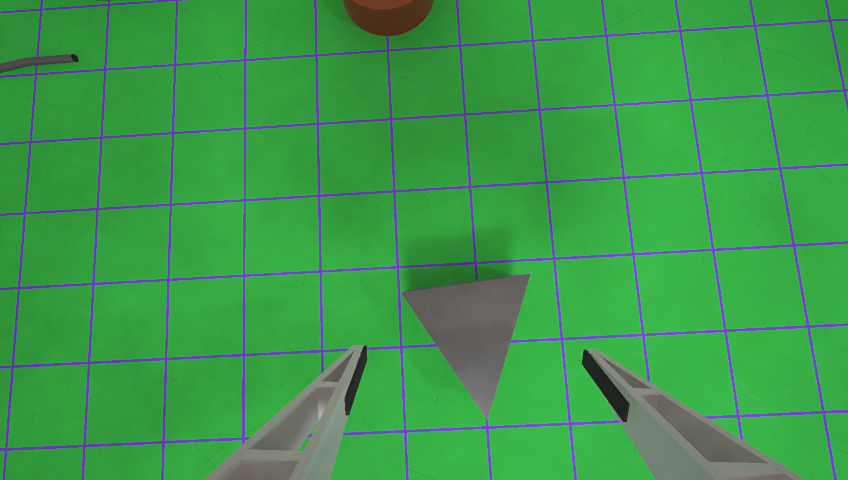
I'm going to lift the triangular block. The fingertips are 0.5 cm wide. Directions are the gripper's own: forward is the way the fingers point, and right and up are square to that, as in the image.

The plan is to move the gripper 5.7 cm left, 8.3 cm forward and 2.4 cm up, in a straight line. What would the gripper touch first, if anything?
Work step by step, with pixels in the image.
Path of the gripper's tip: (473, 354) to (354, 229)
Height above the table: 6.0 cm to -0.9 cm
After 4.1 cm, a finger hits the triangular block at (497, 295).
Answer: The triangular block

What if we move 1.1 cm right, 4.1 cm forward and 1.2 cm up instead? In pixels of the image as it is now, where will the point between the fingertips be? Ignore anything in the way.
(488, 277)

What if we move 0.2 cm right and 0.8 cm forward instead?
(476, 341)
